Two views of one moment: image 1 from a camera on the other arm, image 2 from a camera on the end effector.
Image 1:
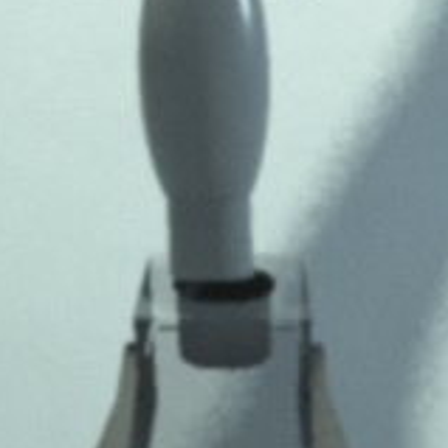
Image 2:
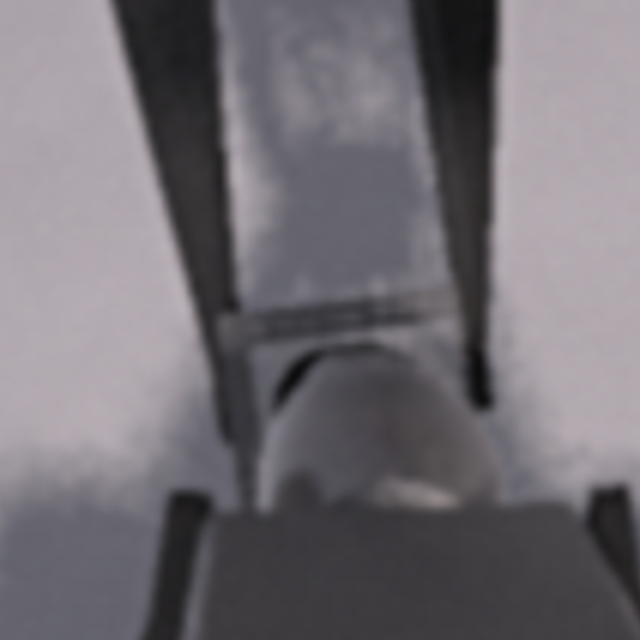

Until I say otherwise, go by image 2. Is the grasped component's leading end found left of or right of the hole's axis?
Right

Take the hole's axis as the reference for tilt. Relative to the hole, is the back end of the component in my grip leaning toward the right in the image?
Yes

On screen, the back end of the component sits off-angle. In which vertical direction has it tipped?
Down

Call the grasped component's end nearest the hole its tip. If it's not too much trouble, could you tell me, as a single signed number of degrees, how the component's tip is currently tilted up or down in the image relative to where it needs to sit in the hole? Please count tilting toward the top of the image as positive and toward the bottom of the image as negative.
+18°

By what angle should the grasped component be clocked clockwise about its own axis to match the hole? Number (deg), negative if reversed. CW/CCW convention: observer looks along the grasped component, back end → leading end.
-7

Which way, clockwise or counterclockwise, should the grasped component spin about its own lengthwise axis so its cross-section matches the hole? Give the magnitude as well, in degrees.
Counterclockwise, 7 deg

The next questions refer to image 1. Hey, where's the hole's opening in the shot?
(223, 283)

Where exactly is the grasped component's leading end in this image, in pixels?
(211, 275)

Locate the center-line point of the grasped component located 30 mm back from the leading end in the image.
(204, 80)

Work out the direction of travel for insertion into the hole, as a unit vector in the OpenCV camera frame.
[0.00, 0.98, 0.18]

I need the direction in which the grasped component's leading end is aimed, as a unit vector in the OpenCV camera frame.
[0.04, 0.99, -0.15]

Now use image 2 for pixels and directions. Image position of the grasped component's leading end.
(365, 394)

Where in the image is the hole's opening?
(349, 404)

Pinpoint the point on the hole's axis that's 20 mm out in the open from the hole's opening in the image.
(337, 390)

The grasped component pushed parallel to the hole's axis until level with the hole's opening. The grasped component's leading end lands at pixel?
(366, 395)

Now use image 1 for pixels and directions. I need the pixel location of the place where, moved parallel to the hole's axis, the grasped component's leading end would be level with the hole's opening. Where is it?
(212, 285)

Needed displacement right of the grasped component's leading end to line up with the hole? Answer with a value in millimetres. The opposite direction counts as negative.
2

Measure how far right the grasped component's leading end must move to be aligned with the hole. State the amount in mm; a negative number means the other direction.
2
